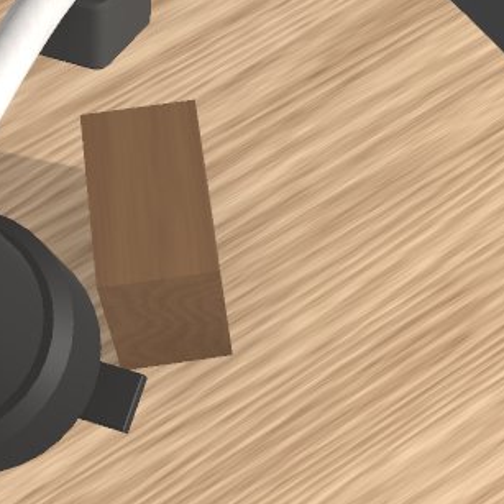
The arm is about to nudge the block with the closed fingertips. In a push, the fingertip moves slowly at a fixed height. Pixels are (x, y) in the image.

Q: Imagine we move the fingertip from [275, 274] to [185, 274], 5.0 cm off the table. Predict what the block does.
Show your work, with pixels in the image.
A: In the image, it goes mostly left.
The center of mass is at [157, 237]. Projected to the push's height, it's at [153, 218].
The push's line passes below the center of mass.
Pushing left, below the center of mass, turns it clockwise.
Answer: It slides, and turns clockwise by about 25° (seen from above).
